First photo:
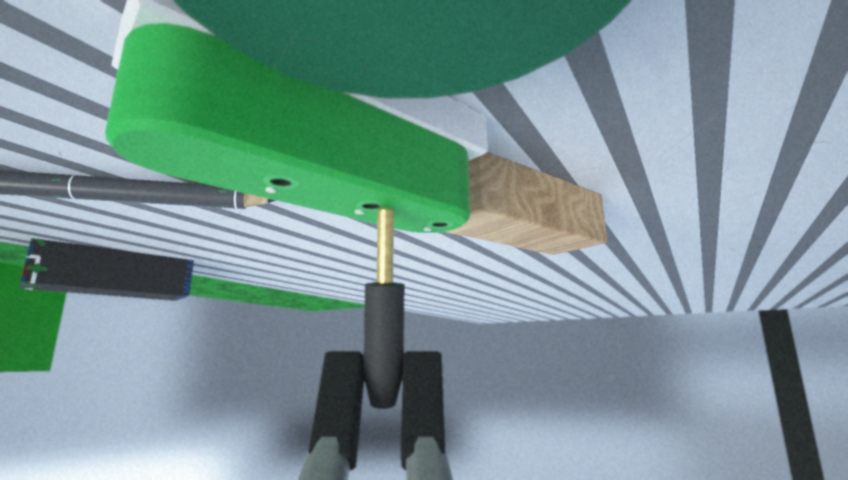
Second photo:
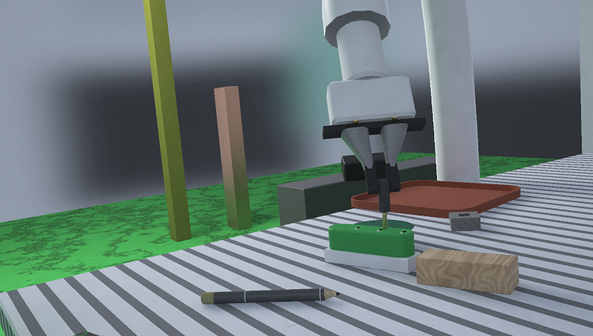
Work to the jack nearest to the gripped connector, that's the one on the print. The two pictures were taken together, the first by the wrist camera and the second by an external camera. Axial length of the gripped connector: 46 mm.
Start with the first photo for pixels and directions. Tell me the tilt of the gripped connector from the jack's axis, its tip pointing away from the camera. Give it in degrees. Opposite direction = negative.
-17
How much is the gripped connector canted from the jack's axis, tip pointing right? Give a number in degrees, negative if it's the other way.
-1
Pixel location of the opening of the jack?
(370, 206)
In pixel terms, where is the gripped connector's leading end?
(385, 207)
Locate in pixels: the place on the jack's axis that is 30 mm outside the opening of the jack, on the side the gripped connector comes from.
(366, 335)
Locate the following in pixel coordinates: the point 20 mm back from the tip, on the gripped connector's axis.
(384, 292)
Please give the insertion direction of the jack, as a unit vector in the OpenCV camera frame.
[0.00, -0.96, 0.27]
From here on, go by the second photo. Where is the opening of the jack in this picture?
(381, 229)
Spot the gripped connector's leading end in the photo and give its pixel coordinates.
(384, 228)
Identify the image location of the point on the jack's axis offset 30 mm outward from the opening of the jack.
(378, 195)
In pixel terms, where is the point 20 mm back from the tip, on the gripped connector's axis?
(384, 208)
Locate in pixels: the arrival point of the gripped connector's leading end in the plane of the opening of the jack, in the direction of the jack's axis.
(385, 229)
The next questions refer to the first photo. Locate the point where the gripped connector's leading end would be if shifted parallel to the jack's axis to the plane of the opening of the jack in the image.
(385, 205)
